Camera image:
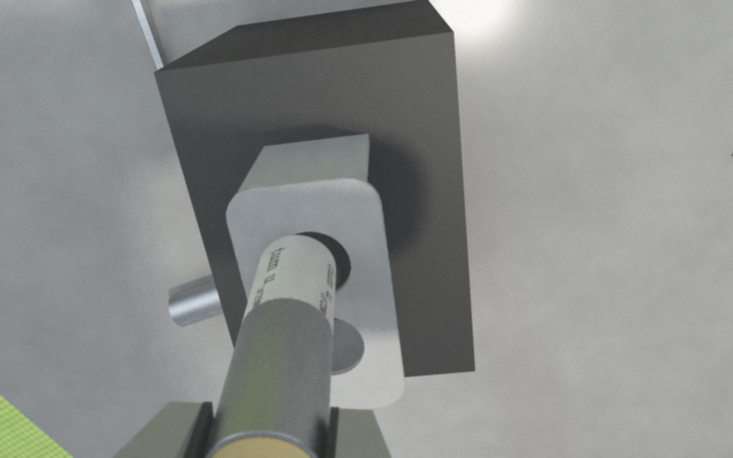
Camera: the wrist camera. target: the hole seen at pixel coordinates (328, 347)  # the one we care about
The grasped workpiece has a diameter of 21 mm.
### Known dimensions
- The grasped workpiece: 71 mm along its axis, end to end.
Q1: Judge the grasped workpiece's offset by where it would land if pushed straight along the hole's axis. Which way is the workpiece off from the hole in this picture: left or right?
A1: left

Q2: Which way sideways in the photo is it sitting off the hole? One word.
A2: left

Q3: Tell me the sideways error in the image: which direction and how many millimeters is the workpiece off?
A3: Left, 13 mm

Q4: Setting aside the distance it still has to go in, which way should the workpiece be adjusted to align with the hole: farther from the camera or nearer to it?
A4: Farther

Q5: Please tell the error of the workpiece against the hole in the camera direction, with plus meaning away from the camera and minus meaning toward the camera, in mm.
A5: -25 mm

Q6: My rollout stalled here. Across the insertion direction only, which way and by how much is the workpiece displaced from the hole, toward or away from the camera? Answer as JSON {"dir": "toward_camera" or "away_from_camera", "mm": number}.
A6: {"dir": "toward_camera", "mm": 25}

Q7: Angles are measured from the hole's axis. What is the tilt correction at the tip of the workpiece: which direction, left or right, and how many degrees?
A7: Right, 3°
